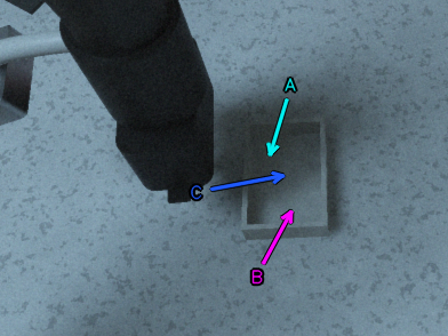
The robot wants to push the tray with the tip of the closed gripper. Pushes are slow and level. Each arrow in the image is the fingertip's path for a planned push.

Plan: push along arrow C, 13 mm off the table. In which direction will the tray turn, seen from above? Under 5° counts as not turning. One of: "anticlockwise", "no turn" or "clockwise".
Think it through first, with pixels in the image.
The push goes from (211, 189) to (282, 175).
In the image, it goes mostly right.
The center of mass is at (286, 179).
The push's line passes through the center of mass.
Pushing right, through the center of mass, slides it with almost no turn.
Answer: no turn
